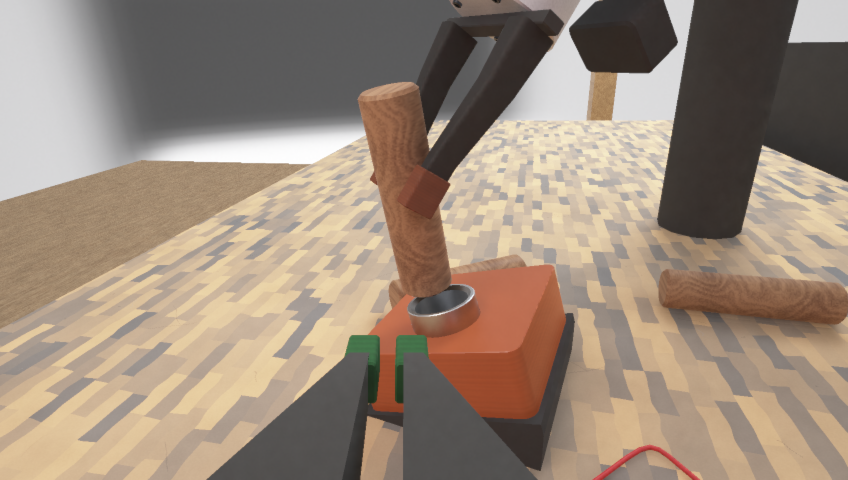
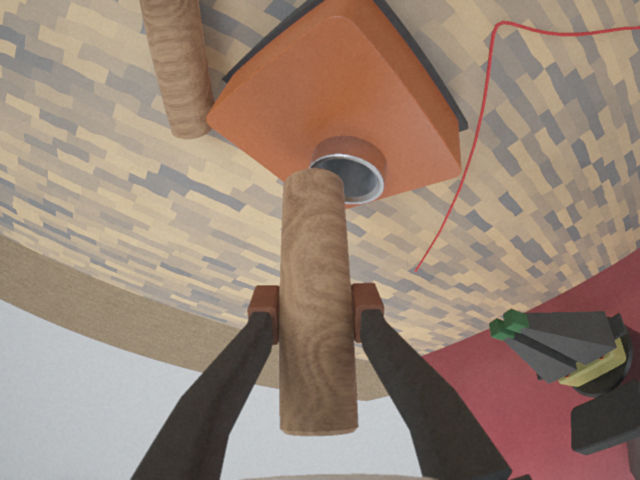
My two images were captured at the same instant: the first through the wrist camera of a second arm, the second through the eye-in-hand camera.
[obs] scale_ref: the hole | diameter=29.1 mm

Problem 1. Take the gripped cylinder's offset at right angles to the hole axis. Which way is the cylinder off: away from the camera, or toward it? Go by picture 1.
away

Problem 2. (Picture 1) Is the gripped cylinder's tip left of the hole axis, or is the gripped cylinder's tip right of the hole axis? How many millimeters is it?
5 mm left

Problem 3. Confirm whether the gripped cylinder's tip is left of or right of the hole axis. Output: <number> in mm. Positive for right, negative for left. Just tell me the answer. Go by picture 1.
-5

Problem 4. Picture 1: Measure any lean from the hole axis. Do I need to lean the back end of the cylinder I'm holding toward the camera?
No.

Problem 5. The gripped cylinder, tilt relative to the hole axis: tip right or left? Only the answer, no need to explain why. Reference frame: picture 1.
Left
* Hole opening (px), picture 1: (440, 298)
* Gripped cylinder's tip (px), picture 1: (427, 284)
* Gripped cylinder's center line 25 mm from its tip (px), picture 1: (419, 245)
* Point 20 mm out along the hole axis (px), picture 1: (429, 264)
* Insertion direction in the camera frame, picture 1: [0.28, 0.93, 0.25]
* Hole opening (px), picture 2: (345, 182)
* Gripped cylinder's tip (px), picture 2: (313, 184)
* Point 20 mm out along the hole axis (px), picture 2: (337, 217)
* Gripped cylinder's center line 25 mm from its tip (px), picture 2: (314, 231)
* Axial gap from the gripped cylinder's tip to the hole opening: 5 mm
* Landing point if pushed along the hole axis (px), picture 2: (315, 177)
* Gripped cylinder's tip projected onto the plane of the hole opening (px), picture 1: (429, 292)
